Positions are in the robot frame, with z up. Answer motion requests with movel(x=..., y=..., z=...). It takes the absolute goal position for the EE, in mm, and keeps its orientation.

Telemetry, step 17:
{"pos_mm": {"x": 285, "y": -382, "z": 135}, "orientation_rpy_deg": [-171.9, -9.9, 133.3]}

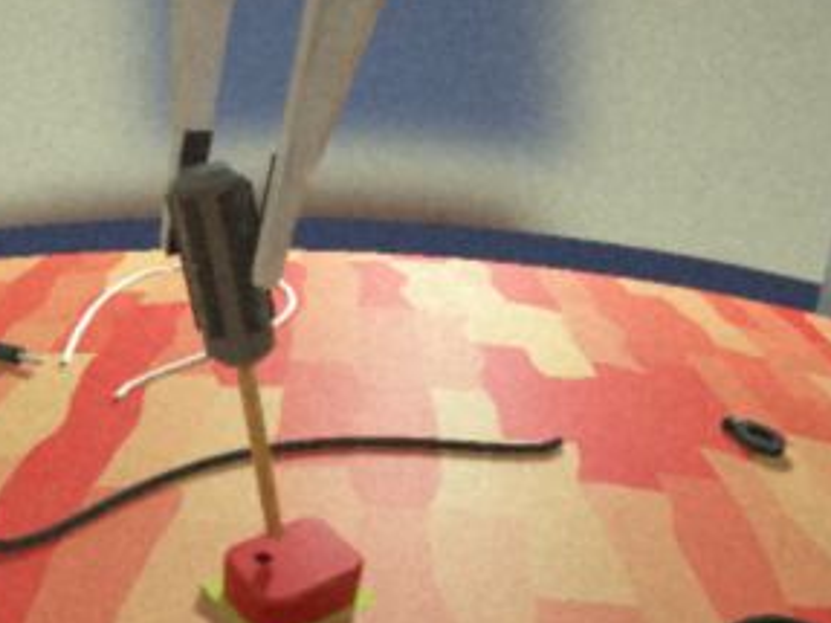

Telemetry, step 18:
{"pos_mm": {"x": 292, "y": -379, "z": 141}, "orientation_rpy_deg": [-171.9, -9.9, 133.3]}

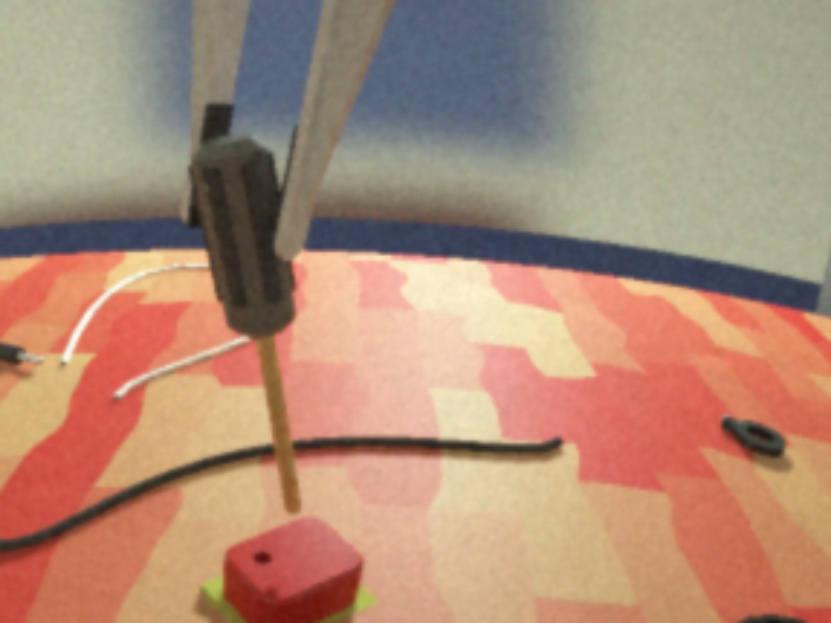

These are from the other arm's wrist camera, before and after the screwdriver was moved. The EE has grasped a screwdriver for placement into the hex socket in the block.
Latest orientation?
[-171.9, -9.9, 133.3]
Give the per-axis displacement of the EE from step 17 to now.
{"x": 7, "y": 3, "z": 6}
